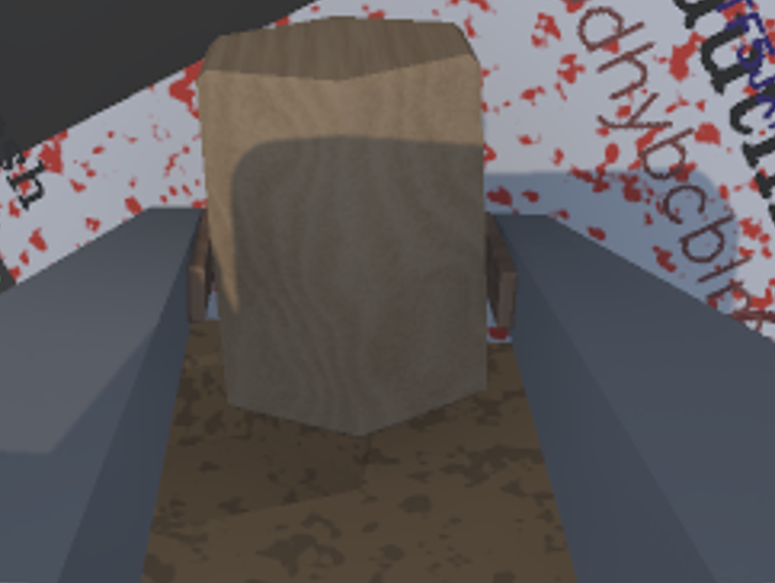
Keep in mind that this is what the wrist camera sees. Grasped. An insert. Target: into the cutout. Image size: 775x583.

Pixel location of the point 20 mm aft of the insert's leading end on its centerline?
[348, 234]
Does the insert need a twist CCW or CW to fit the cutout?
It needs a 9° twist CW.
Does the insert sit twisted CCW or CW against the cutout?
It sits twisted 9° CCW.
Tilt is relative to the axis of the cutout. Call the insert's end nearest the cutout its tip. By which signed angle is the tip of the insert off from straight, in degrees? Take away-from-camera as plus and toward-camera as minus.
-2°
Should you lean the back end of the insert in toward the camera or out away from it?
toward
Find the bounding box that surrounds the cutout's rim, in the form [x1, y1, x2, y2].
[76, 353, 371, 514]
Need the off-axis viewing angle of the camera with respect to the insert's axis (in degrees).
62
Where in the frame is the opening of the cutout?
[226, 425]
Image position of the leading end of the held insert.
[356, 370]
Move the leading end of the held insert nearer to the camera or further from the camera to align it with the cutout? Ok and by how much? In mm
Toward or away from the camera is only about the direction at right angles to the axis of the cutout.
9 mm nearer
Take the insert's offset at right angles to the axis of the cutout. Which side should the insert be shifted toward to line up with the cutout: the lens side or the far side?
the lens side
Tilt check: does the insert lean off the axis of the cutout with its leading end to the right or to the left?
Right
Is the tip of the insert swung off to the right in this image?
Yes.
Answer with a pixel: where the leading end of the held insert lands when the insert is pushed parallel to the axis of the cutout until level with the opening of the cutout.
[355, 390]
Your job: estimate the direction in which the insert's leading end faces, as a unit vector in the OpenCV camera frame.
[0.06, 0.97, 0.23]
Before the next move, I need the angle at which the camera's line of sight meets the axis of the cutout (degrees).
57
